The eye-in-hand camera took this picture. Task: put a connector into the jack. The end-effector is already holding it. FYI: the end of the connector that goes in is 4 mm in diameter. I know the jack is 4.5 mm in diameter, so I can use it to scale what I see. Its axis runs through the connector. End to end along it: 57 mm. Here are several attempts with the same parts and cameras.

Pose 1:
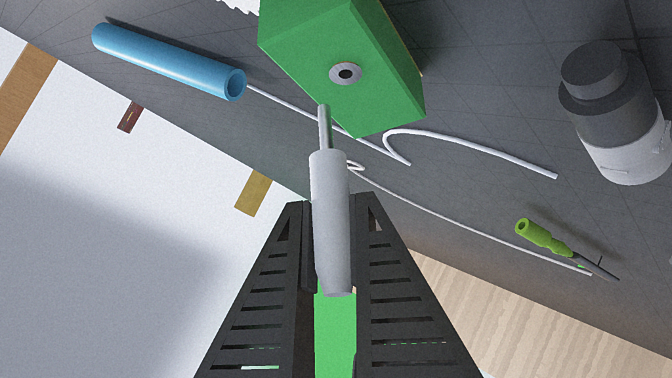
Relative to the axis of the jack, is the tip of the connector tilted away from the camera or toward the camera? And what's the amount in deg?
0°
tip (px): [323, 106]

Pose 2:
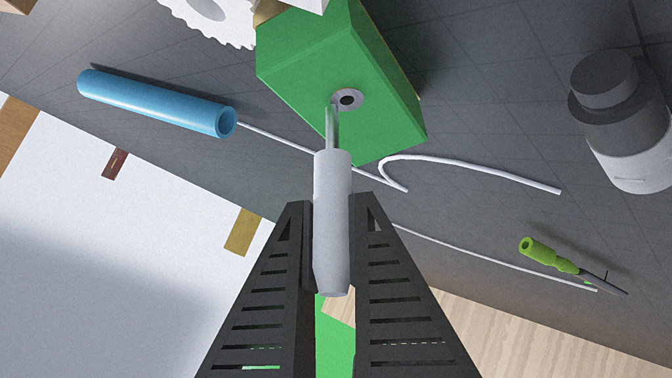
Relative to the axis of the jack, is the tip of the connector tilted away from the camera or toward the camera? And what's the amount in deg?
4° toward
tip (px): [332, 106]

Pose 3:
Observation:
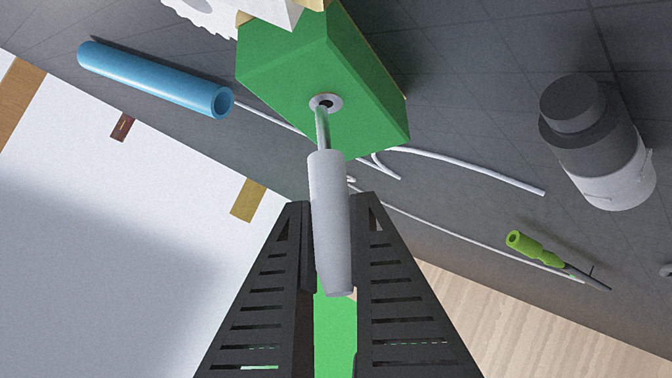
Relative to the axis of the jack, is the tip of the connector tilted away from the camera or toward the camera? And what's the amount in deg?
0°
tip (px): [320, 107]

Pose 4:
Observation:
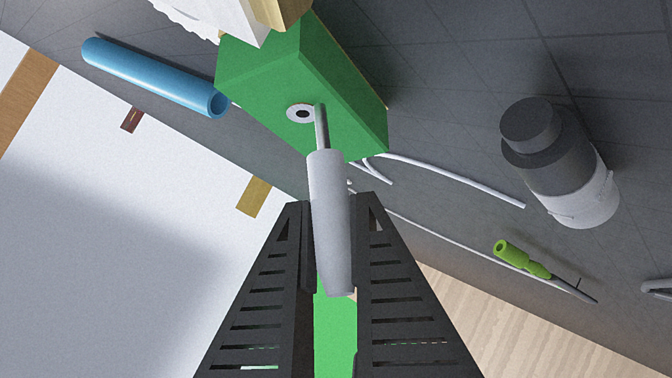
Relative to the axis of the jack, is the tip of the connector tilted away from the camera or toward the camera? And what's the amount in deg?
2° toward
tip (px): [319, 105]

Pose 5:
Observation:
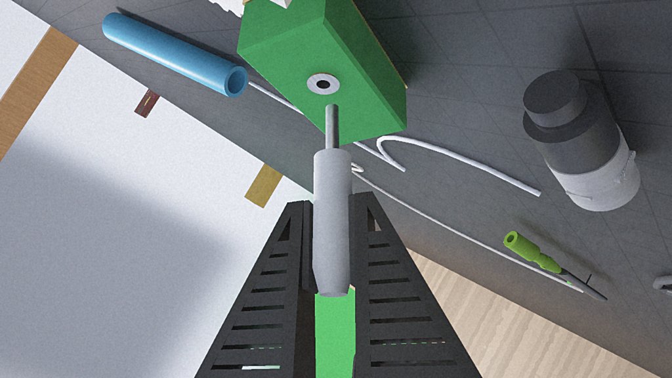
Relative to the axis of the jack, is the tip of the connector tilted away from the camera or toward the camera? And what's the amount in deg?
1° away
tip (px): [332, 106]

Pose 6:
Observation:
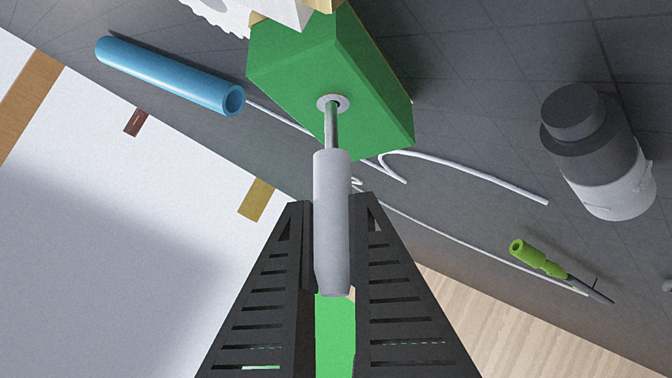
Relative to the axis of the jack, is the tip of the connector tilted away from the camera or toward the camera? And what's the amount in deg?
3° toward
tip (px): [330, 103]

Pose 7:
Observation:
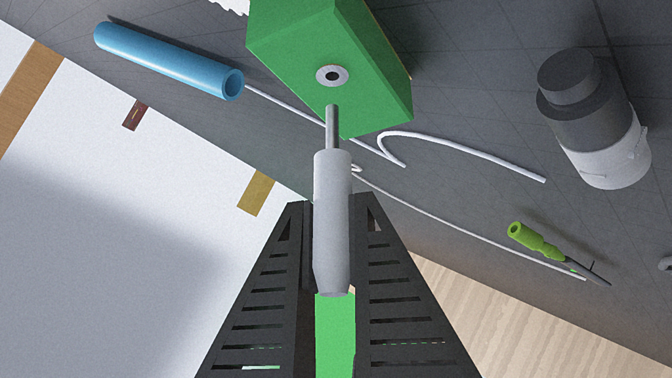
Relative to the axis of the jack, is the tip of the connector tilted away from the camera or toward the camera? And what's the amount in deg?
0°
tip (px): [332, 106]

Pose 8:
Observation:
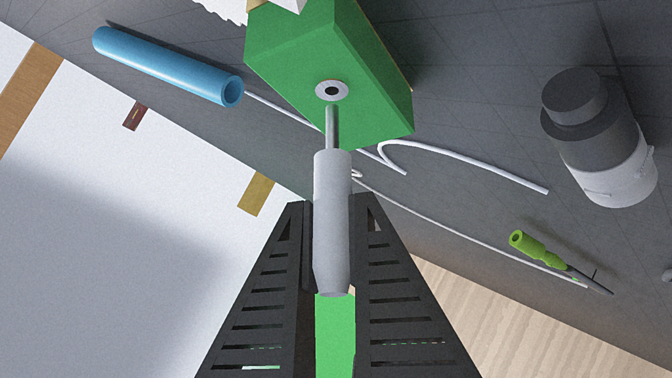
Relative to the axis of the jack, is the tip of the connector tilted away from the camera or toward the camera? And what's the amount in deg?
0°
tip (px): [332, 106]
